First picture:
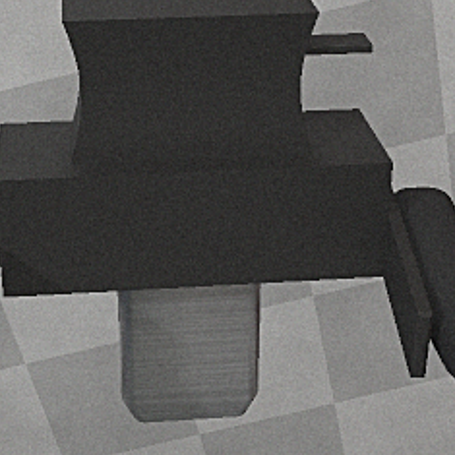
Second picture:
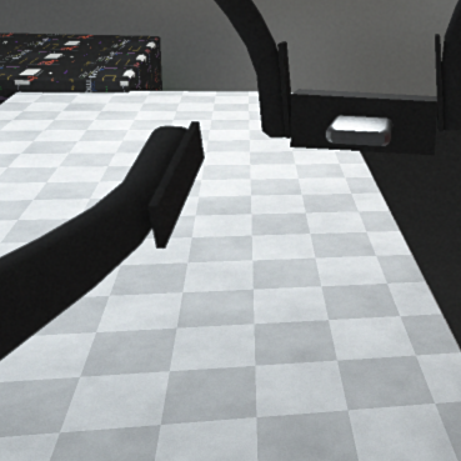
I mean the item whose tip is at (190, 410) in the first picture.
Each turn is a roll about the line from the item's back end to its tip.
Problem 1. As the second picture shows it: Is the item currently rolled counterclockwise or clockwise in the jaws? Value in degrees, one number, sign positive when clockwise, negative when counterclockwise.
5.7
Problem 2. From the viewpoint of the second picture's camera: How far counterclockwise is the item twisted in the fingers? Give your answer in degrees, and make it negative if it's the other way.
-5.7
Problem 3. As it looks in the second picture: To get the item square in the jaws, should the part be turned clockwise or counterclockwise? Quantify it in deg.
Counterclockwise, 5.7°
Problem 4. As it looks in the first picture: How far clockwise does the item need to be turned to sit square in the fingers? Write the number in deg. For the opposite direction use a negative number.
5.7
